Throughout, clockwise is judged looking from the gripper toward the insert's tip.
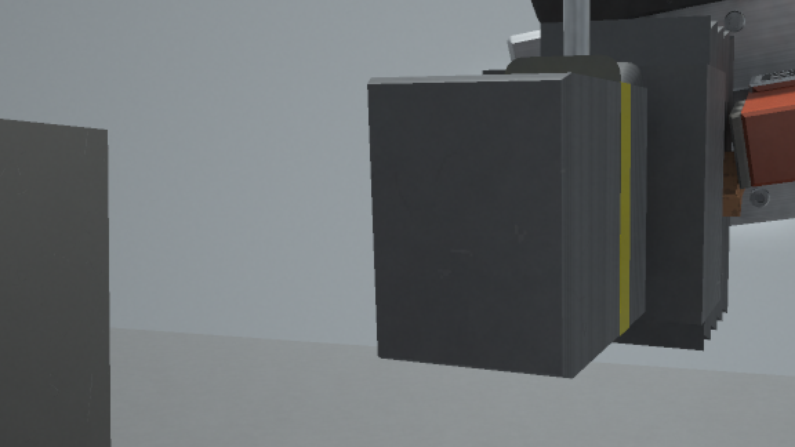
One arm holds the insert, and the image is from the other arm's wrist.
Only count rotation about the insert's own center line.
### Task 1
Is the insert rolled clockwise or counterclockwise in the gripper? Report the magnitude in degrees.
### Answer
counterclockwise, 8.9°
